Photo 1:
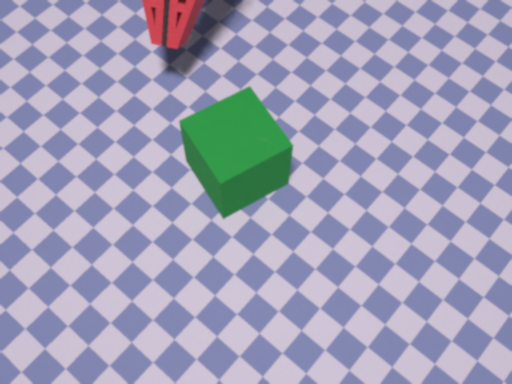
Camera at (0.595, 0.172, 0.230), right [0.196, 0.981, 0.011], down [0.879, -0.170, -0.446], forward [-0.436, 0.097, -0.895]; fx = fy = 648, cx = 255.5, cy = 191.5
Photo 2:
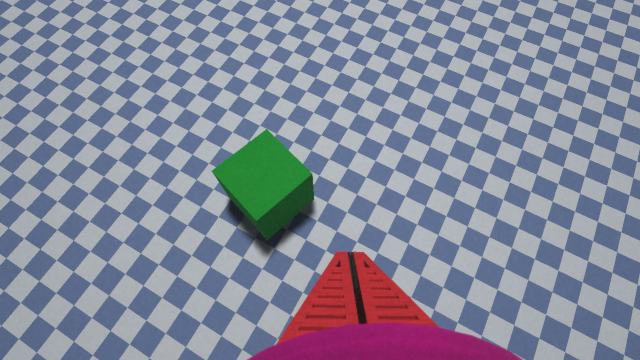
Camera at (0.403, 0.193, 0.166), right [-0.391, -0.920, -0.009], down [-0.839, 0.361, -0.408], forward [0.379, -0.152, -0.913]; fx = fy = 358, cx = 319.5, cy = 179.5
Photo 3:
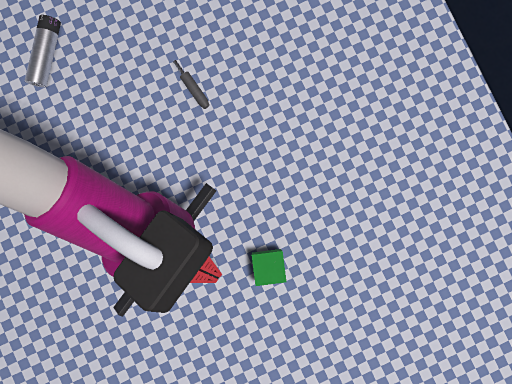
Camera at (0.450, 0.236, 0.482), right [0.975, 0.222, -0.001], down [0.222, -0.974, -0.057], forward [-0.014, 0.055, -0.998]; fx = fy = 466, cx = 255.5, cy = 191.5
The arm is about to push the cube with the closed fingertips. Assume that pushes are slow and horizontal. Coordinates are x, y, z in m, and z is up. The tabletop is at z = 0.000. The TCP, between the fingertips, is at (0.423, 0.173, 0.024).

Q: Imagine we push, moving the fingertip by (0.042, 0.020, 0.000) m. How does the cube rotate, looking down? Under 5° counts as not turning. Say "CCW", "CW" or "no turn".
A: CW
